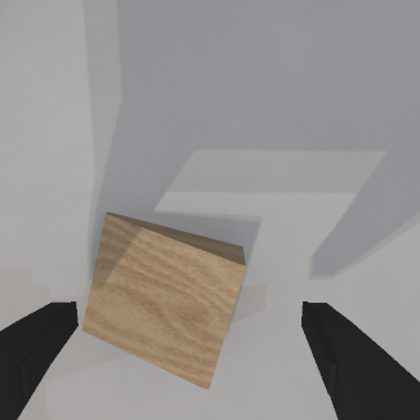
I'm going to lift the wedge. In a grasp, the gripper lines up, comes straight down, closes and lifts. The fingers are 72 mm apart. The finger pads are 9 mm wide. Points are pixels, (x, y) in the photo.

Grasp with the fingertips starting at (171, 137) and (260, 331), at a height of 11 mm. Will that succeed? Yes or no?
No
